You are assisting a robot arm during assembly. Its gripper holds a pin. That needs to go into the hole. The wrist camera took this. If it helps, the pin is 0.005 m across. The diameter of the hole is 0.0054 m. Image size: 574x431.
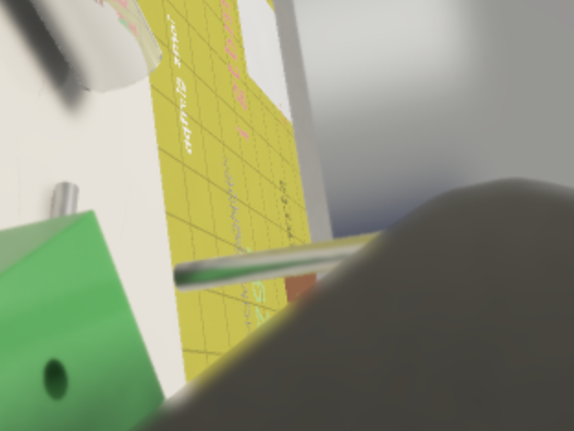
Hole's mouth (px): [55, 379]
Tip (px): [181, 277]
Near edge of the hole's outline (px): [43, 383]
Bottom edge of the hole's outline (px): [59, 400]
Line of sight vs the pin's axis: 57°
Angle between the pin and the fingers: 79°
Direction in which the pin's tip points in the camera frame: [-0.96, 0.15, 0.24]
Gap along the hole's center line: 4.2 mm
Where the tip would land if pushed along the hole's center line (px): [158, 282]
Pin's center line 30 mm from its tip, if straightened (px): [350, 241]

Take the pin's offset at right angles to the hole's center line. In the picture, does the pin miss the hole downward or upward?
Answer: It misses upward in the picture.

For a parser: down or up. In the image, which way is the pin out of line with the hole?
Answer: up

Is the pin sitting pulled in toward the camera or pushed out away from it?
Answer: Pushed out away from the camera, 34.6 mm.

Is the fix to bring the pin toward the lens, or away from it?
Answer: Toward the lens, 34.6 mm.

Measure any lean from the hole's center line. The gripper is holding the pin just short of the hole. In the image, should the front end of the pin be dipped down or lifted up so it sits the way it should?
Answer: down

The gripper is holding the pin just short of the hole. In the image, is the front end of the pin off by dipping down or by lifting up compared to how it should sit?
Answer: up

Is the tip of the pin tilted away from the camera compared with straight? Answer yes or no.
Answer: yes
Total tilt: 11°
